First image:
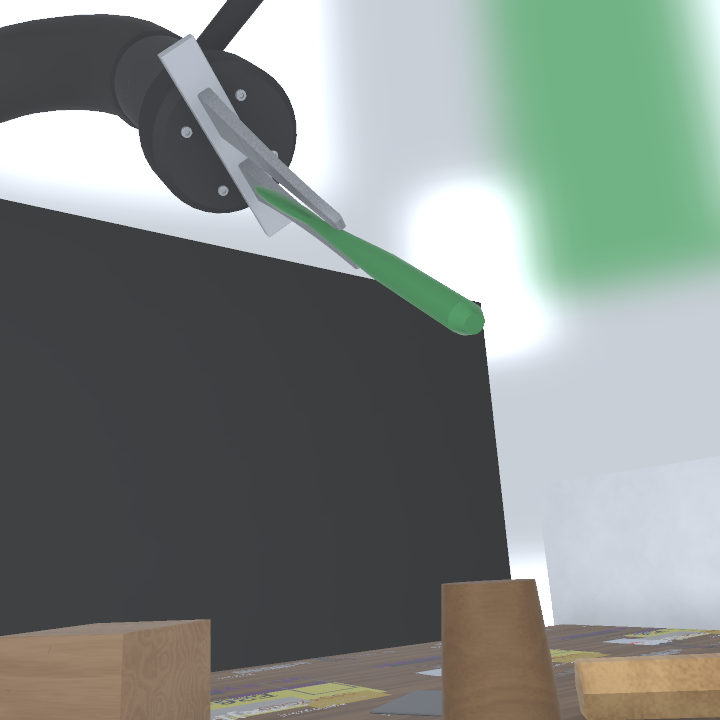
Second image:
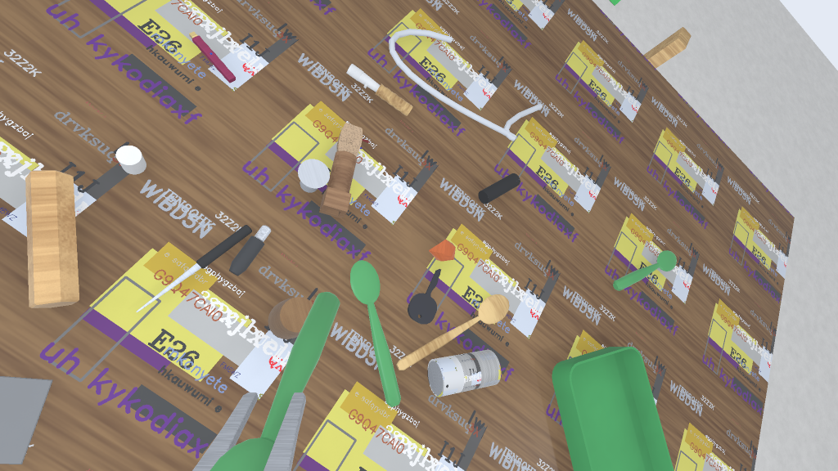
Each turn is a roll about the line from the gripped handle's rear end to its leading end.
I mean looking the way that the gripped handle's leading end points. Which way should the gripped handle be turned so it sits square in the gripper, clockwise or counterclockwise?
counterclockwise

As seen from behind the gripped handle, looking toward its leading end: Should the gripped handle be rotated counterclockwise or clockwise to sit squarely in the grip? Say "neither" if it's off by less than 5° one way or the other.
counterclockwise

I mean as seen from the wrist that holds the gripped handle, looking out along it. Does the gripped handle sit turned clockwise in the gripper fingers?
yes
